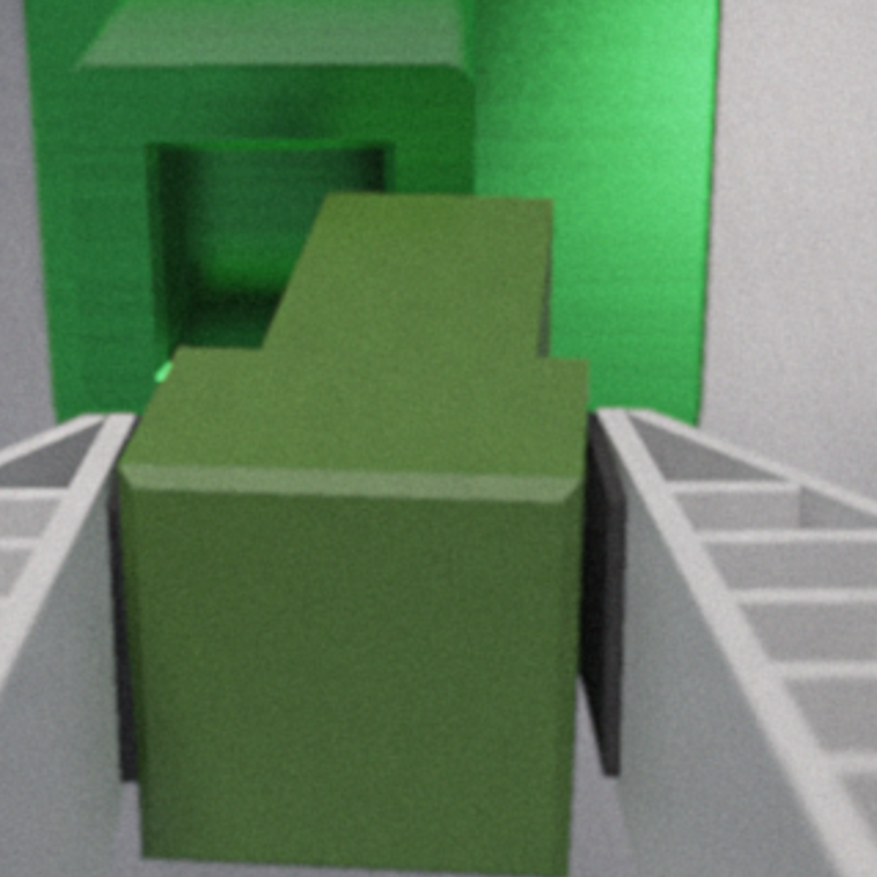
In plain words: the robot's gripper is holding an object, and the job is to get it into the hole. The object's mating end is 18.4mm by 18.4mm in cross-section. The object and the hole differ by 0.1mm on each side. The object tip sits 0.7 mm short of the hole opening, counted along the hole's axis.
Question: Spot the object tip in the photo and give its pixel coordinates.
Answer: [440, 303]

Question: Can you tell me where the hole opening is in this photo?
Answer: [273, 262]

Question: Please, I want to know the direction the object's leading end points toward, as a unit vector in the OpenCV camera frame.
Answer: [0.11, -0.42, 0.90]

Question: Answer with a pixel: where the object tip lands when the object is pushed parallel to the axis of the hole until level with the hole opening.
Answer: [440, 301]

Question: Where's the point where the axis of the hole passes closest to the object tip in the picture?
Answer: [272, 265]

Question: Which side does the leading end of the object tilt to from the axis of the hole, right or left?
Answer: Right

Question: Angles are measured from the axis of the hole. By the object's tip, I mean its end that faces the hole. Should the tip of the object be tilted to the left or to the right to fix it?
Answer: The tip should be tilted to the left.

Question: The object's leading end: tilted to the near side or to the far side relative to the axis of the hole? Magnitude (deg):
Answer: 1° to the near side

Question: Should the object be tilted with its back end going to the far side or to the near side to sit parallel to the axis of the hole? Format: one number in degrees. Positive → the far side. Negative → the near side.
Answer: -1

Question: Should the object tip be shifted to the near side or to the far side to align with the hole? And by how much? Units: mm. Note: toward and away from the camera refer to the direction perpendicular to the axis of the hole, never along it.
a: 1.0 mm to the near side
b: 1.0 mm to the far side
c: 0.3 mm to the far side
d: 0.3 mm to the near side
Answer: a

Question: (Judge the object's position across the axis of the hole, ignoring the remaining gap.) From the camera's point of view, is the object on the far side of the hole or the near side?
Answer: The far side

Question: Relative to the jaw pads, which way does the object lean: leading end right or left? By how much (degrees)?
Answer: 6° right
